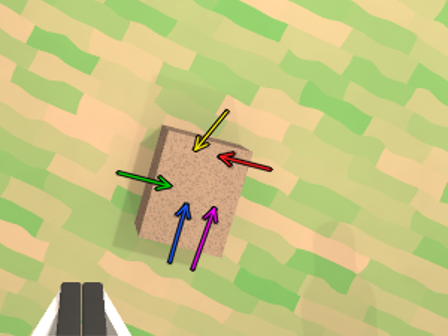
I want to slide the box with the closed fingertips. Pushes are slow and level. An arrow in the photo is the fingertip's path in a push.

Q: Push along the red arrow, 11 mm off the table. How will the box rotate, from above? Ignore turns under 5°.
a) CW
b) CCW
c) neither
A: b
